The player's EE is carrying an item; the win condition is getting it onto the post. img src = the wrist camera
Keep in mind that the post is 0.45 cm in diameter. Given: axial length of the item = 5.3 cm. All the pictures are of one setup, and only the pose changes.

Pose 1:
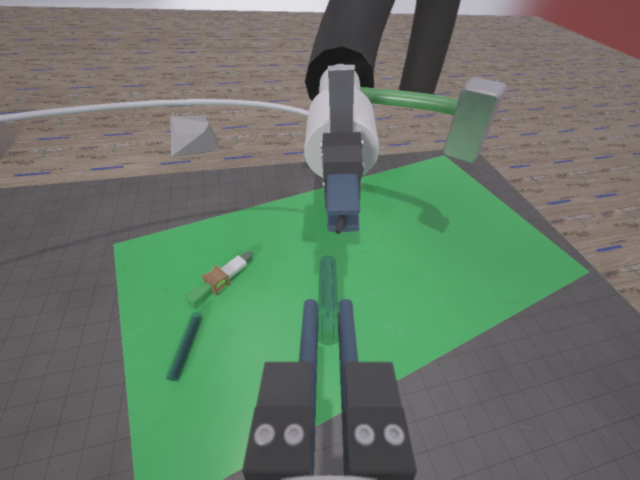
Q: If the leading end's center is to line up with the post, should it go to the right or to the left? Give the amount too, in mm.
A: 0.8 mm right
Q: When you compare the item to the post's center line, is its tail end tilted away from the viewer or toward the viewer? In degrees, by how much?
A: 21° toward
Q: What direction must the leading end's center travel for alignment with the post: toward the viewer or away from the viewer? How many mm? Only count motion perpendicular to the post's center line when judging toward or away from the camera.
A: 3.0 mm away
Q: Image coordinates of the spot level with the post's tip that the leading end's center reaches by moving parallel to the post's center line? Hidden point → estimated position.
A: [337, 229]
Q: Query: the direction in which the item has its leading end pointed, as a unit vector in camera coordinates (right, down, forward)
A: [0.01, -0.53, 0.85]

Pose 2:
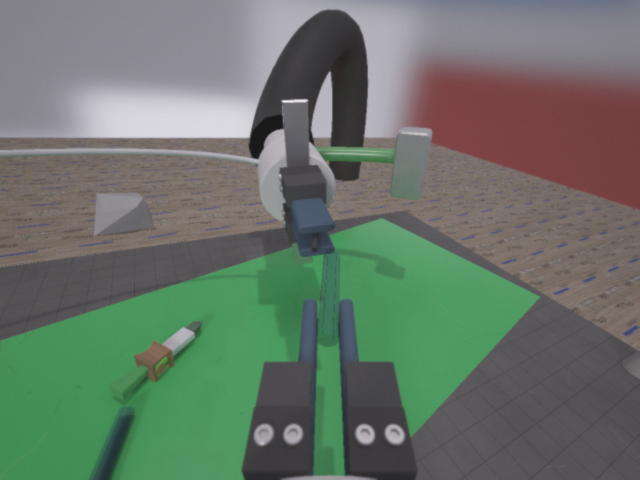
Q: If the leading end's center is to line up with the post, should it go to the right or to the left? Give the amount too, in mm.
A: 9.7 mm left
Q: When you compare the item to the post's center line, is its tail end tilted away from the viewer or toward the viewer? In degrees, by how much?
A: 6° away
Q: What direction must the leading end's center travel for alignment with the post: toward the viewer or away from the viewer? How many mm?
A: 4.0 mm toward
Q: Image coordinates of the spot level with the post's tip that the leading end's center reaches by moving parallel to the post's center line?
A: [331, 256]
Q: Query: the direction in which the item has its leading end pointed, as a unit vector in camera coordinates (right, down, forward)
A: [0.05, -0.61, 0.79]

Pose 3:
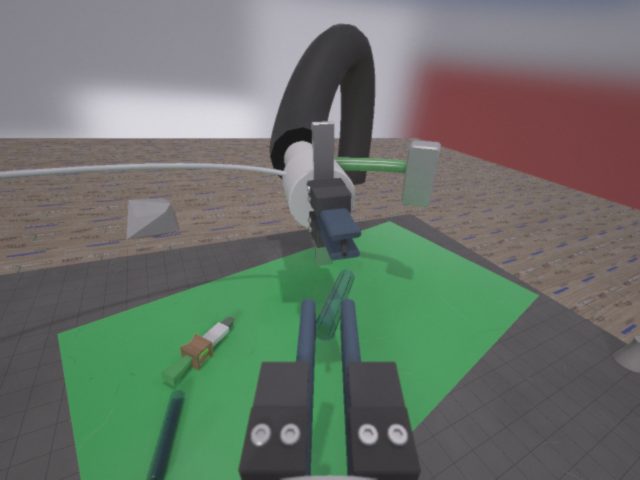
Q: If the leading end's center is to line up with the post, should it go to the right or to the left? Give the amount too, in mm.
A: 0.2 mm left
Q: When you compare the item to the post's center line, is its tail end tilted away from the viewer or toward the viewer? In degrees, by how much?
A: 15° toward
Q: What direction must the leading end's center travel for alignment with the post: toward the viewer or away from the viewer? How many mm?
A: 1.8 mm away
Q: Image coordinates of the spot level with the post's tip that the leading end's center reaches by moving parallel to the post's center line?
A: [344, 252]
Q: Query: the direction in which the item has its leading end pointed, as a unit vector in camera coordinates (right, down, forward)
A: [0.25, -0.31, 0.92]

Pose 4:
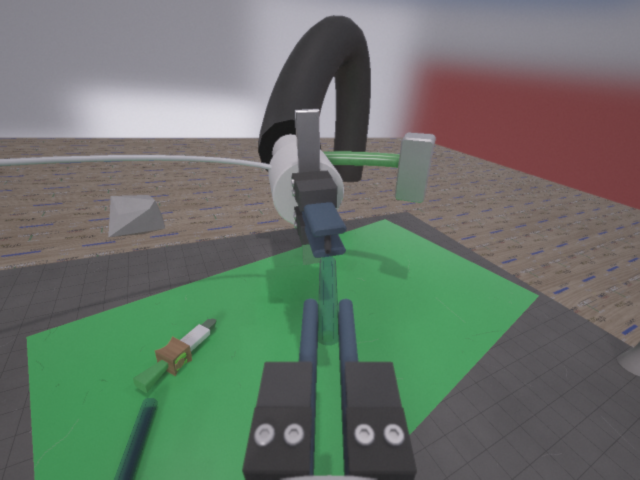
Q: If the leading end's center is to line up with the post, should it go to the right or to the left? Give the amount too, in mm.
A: 0.0 mm
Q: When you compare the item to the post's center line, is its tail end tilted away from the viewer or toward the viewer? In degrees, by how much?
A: 0°
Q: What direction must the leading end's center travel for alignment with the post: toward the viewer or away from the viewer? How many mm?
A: 0.0 mm
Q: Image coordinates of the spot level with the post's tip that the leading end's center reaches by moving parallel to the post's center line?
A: [327, 251]
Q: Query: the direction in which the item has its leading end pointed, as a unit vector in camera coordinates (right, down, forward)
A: [0.01, -0.53, 0.85]

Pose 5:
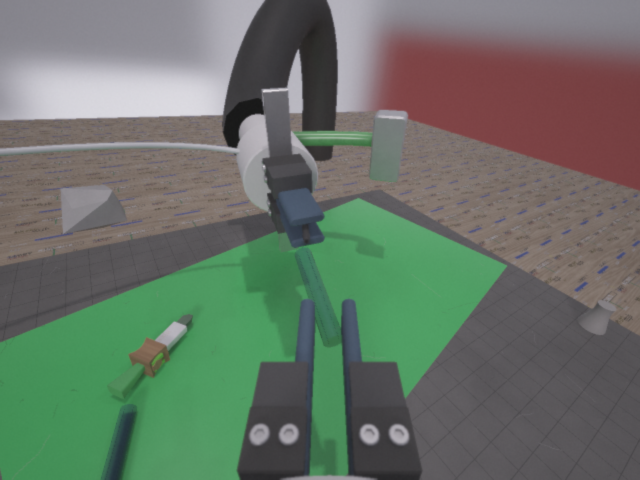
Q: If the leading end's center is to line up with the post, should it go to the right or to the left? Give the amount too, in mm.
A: 2.6 mm right
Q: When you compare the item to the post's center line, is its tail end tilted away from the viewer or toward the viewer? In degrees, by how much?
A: 8° away
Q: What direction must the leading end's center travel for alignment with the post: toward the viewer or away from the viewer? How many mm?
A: 0.0 mm
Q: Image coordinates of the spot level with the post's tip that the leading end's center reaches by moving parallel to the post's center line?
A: [302, 241]
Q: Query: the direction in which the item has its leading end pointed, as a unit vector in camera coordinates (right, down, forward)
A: [-0.30, -0.67, 0.68]

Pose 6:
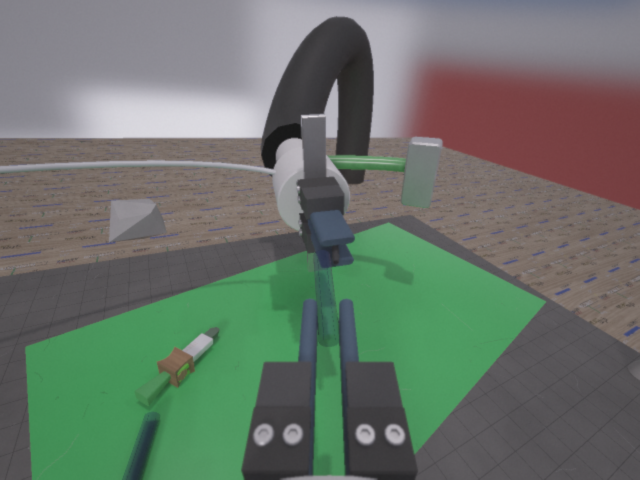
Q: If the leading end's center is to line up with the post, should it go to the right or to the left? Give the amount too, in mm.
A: 8.0 mm right
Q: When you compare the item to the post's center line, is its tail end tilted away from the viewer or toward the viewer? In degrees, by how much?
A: 7° away
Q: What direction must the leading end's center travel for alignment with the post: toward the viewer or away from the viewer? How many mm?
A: 6.6 mm away
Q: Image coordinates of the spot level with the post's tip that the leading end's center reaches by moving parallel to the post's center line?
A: [321, 253]
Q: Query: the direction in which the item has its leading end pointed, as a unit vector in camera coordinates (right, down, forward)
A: [-0.07, -0.62, 0.78]

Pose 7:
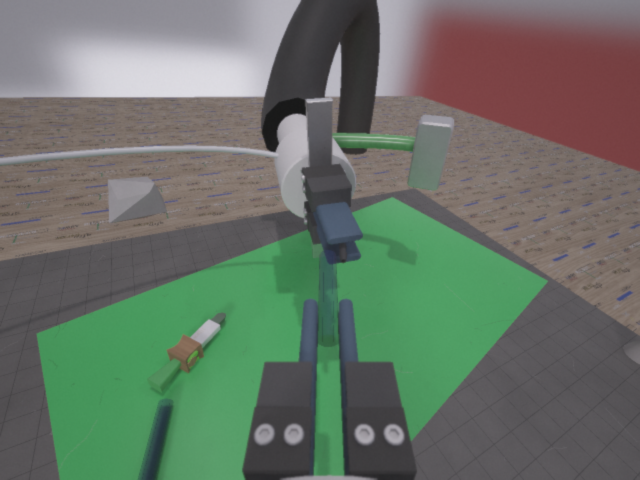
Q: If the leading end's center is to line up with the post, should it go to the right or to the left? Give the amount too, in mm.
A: 8.7 mm right
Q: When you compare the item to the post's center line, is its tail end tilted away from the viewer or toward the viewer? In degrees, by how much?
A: 0°
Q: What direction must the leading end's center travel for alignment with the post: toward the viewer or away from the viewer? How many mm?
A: 4.5 mm away
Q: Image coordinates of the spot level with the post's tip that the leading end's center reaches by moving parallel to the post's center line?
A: [327, 255]
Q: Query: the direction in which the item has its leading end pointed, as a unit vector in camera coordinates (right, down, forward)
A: [0.00, -0.63, 0.78]
